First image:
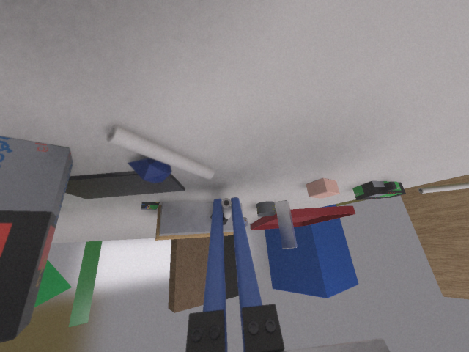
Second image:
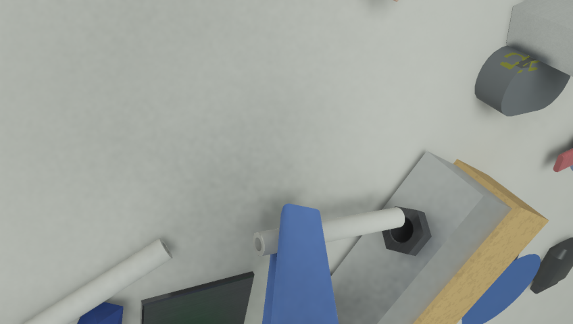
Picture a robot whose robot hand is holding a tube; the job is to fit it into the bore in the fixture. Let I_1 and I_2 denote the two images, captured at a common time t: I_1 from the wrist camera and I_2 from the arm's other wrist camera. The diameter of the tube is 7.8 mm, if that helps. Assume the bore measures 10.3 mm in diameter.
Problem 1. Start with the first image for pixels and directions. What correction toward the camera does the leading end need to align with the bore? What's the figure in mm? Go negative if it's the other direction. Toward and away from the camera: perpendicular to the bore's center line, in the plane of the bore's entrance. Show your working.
The first image: leading end at (227, 214), bore at (220, 216)
The second image: leading end at (397, 217), bore at (401, 229)
Let g be the gap along the axis, d the offset away from the first image's camera, and s the offset downward in the first image
s ≈ 1.7 mm
In the first image it looks 7.0 mm out along the axis: 0.36 g + 0.93 d - 0.01 s = 7.0
In the second image it looks 2.5 mm out along the axis: 0.54 g - 0.07 d - 0.84 s = 2.5
Solving: g = 7.9 mm, d = 4.5 mm
Answer: 4.5
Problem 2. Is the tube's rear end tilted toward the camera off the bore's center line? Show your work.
Leading end at (227, 214)
50 mm back along its center line: (226, 205)
If it were straight, that would be at (248, 204)
The difference has a component of 18.1 px toward the camera
At about 1.05 px/mm, that's 18.1 / 1.05 = 17.2 mm
Its rear end leans asin(17.2 / 50) = 20° that way, so its leading end points away from the camera
Answer: yes
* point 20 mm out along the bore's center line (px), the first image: (227, 213)
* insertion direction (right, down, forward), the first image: [-0.40, 0.37, 0.84]
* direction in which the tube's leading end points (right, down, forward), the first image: [-0.04, 0.37, 0.93]
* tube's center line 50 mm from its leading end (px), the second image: (289, 238)
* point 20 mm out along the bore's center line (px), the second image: (372, 222)
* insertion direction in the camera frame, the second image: [0.70, 0.24, 0.67]
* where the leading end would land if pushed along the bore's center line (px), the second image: (408, 220)
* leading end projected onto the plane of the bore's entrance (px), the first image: (224, 216)
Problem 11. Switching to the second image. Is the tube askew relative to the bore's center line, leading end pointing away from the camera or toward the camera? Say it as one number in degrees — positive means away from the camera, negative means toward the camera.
-10
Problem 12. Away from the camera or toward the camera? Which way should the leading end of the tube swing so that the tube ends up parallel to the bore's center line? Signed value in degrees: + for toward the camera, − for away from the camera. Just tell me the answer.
-10
